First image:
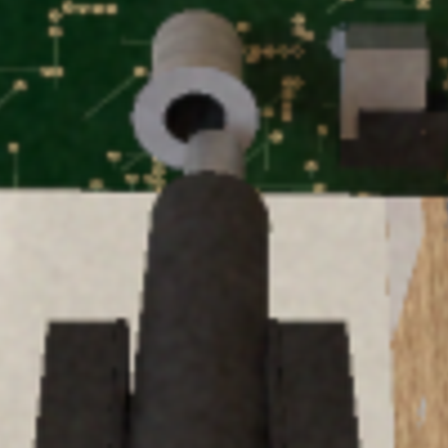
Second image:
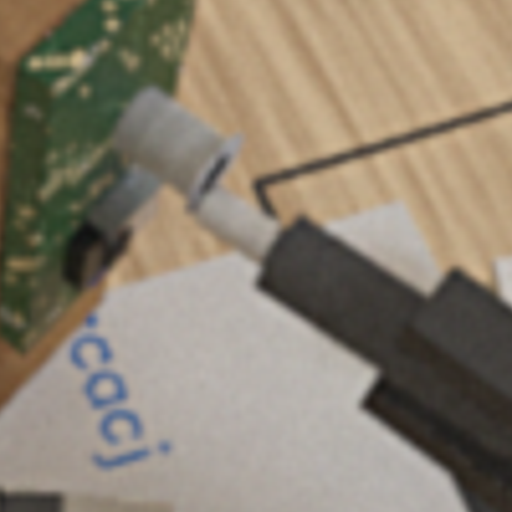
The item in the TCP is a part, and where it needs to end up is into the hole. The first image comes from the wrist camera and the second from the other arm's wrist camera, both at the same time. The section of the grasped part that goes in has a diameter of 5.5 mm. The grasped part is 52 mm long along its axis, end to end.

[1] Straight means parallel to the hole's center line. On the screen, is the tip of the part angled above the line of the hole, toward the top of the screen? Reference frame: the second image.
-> No

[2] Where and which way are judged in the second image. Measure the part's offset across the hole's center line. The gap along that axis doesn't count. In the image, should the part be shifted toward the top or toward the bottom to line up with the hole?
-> Toward the top

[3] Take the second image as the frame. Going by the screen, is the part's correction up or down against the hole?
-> The correction is up on the screen.

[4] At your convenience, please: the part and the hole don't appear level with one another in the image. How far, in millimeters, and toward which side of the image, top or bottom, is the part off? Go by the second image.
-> Toward the bottom, 3.4 mm
